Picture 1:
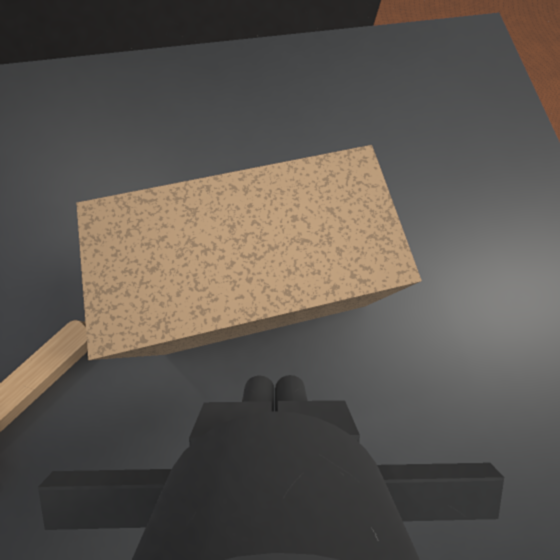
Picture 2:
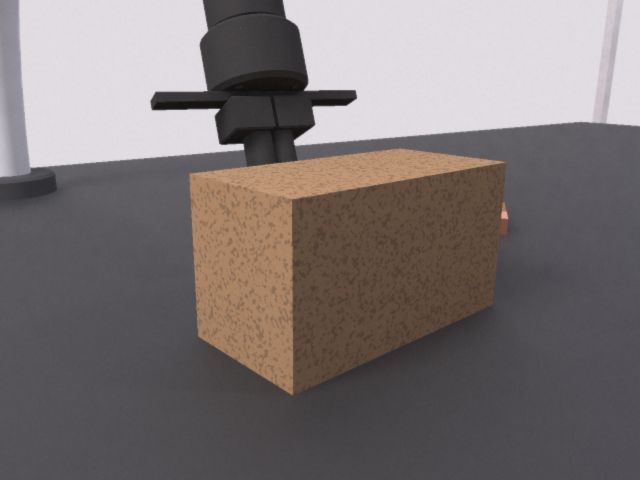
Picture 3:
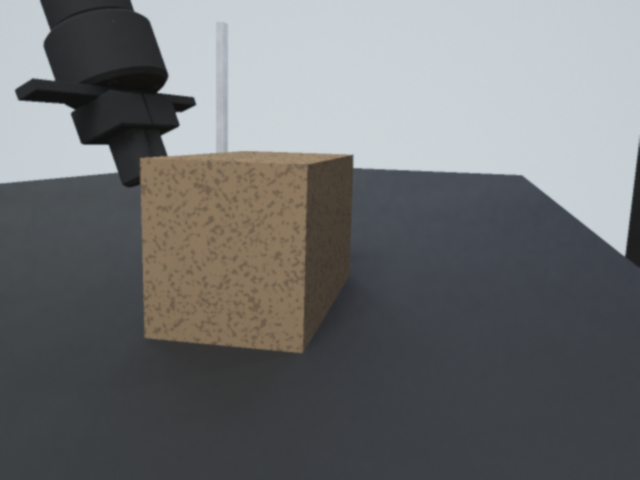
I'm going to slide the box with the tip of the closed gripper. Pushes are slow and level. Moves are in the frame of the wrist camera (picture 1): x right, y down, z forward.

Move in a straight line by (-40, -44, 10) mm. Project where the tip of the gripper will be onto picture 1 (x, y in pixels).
(193, 298)

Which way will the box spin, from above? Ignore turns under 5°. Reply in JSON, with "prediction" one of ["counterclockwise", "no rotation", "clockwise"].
{"prediction": "clockwise"}

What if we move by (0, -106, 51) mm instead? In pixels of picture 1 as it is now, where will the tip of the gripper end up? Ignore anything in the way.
(276, 196)

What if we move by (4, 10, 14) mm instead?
(283, 403)

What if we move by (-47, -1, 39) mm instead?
(198, 367)

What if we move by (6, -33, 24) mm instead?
(286, 315)

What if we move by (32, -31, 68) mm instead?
(322, 310)

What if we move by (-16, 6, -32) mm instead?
(225, 453)

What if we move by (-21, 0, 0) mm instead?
(229, 395)

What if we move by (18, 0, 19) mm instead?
(310, 380)
